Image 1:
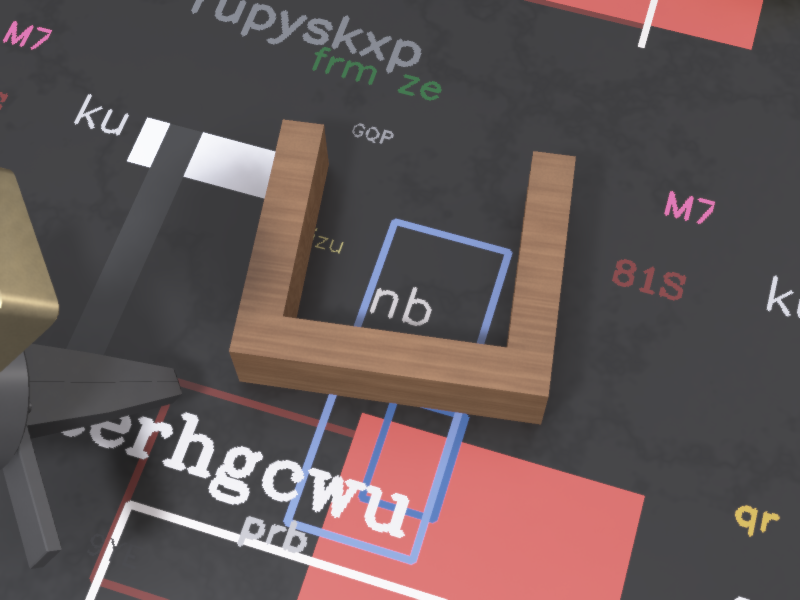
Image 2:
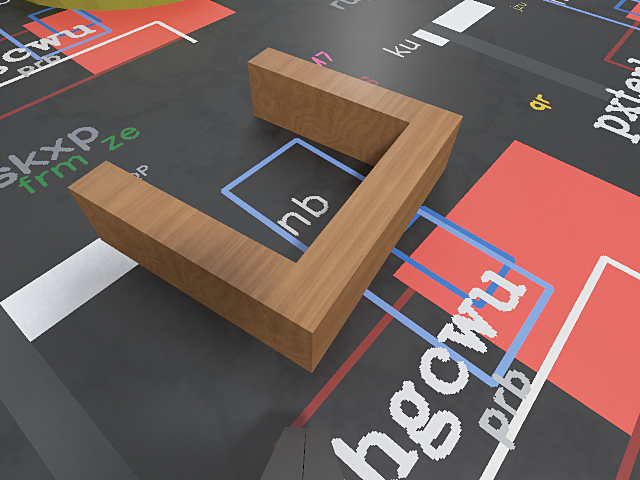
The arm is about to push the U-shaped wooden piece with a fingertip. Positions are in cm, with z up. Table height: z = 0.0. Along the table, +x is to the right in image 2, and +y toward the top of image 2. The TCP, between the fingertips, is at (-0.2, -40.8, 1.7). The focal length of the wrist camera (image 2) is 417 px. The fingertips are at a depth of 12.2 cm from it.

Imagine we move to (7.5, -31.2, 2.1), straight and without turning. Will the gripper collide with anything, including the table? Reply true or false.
false
